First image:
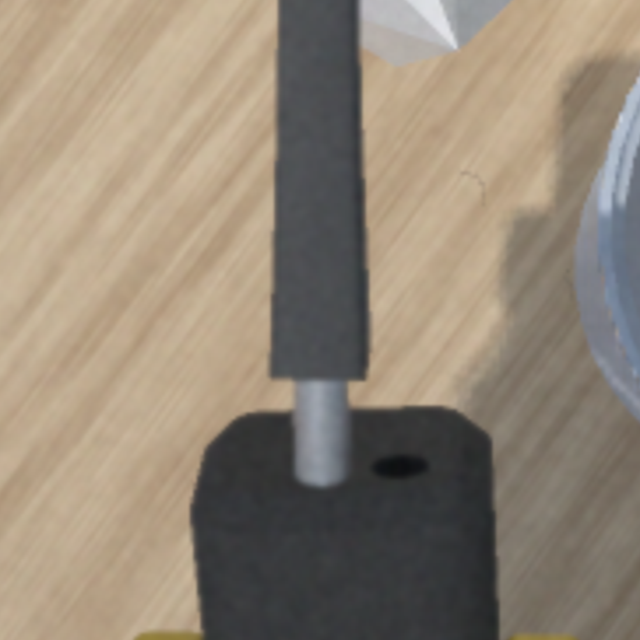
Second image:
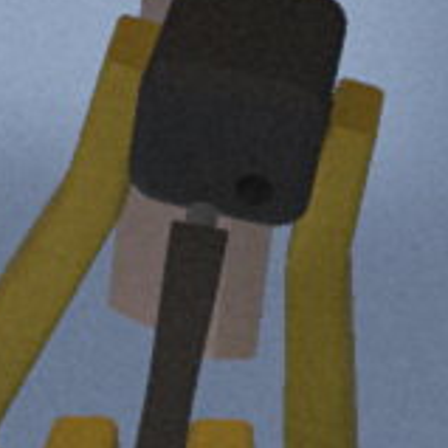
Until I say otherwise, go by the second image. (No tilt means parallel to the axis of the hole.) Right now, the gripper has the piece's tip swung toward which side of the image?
Left

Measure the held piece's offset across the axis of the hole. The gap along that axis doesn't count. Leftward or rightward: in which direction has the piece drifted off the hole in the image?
Leftward

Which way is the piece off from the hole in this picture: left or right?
left

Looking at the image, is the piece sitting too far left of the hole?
Yes

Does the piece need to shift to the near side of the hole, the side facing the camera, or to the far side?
near

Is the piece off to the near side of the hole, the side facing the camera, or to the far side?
far

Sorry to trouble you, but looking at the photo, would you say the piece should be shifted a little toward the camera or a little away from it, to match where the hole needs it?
toward
